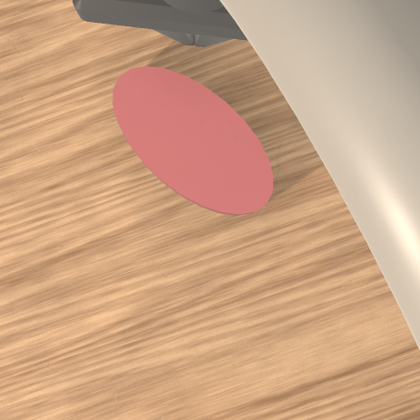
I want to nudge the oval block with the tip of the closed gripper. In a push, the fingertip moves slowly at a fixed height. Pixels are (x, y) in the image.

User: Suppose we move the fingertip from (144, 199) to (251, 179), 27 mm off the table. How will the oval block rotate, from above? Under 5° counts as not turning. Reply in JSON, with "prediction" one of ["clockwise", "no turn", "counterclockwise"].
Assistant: {"prediction": "counterclockwise"}
